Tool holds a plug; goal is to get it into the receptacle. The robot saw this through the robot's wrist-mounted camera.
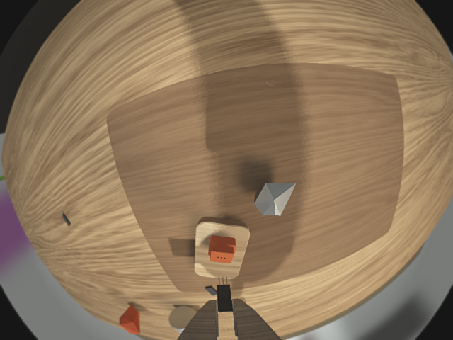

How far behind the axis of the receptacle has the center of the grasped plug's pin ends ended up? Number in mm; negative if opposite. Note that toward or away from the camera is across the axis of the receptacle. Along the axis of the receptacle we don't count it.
2
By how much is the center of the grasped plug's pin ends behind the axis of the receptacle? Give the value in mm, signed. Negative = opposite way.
2
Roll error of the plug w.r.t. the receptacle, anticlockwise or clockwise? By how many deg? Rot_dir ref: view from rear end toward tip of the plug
Hard to tell from this view: somewhere between 1° anticlockwise and 48° anticlockwise. A closer look or another angle would help.
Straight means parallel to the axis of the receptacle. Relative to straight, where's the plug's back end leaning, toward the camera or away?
It's leaning away from the camera.
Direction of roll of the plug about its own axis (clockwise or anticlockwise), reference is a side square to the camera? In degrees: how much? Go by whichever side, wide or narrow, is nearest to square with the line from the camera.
Can't tell exactly from this view: probably between 7° clockwise and 40° anticlockwise. A closer look or another angle would help.
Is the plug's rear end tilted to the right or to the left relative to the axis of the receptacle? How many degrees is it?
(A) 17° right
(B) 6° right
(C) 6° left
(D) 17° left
B
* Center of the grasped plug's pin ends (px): [222, 277]
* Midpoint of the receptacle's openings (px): [221, 257]
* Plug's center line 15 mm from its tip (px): [224, 296]
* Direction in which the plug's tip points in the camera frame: [-0.08, -0.43, 0.90]
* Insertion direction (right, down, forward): [0.02, -0.24, 0.97]
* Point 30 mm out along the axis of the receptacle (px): [219, 289]
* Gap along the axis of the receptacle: 18 mm
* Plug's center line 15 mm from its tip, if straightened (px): [221, 294]
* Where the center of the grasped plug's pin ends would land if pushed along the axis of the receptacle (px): [223, 259]
